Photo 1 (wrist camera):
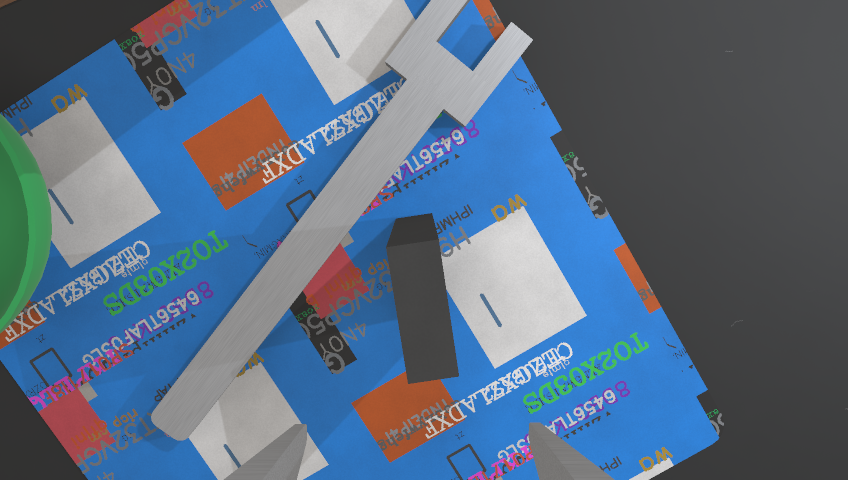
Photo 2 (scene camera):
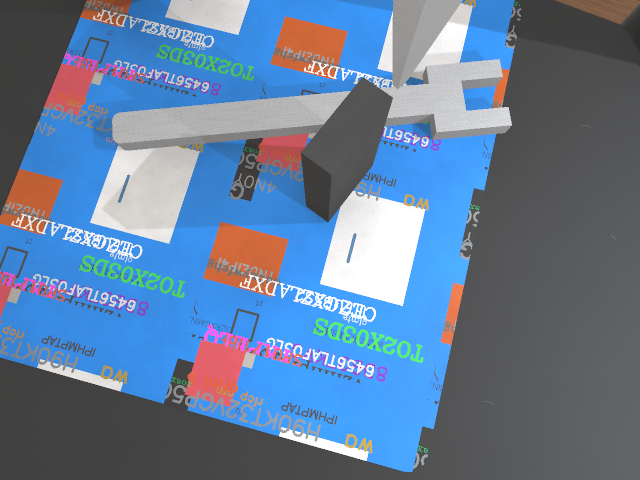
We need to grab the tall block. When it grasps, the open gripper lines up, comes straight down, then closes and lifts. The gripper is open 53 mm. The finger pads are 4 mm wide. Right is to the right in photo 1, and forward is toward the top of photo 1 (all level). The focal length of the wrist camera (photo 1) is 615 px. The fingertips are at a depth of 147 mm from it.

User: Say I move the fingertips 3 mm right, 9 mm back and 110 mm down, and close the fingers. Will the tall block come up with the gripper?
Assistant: Yes.

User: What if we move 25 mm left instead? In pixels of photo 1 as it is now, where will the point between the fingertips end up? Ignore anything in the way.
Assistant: [312, 431]

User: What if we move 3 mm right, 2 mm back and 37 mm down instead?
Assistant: [426, 382]

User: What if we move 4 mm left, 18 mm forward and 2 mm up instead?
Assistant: [399, 360]

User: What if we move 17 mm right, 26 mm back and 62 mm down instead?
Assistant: [468, 422]

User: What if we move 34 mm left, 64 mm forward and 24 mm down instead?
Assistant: [288, 160]
